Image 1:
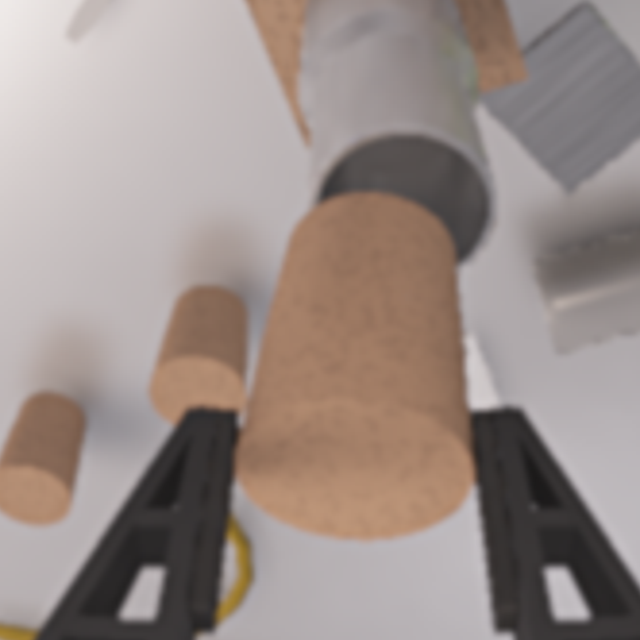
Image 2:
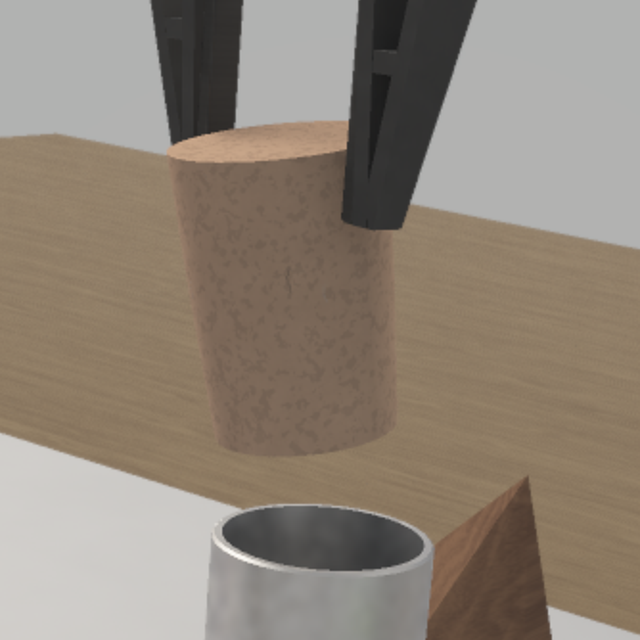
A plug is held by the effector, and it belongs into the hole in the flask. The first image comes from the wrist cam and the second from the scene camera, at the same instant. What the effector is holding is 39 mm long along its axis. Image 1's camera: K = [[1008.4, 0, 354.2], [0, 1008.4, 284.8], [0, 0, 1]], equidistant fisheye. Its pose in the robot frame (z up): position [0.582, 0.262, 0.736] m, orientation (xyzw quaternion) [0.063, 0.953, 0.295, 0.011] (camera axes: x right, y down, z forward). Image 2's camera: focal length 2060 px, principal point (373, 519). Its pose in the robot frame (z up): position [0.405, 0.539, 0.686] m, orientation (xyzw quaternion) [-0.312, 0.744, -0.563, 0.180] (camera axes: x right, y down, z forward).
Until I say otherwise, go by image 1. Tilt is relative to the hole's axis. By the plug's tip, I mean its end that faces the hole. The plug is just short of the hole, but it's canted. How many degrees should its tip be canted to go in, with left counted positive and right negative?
+5.4°
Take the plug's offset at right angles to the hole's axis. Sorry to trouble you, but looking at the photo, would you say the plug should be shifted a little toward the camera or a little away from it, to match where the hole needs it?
away
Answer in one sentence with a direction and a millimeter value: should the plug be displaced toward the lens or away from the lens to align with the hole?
It should be displaced 0.7 mm away from the lens.
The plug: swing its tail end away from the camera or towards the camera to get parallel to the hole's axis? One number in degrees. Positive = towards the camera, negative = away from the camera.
8.3
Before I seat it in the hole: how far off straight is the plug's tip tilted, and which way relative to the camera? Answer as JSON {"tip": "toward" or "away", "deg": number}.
{"tip": "toward", "deg": 8.3}
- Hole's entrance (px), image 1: (403, 212)
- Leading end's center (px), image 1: (370, 259)
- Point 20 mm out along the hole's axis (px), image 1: (411, 284)
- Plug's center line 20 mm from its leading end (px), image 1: (362, 360)
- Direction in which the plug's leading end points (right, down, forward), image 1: [0.06, -0.68, 0.73]
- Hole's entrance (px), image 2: (323, 536)
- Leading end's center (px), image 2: (306, 427)
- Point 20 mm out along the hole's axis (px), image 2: (334, 393)
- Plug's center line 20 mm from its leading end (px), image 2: (291, 283)
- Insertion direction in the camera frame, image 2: [-0.08, 0.95, 0.30]
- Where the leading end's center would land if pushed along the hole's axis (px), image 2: (298, 525)
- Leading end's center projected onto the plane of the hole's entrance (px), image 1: (368, 211)
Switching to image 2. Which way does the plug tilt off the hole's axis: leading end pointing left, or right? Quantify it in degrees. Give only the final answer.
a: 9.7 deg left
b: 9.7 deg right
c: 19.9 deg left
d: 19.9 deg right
b
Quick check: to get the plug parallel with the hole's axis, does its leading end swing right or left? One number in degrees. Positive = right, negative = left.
-9.7
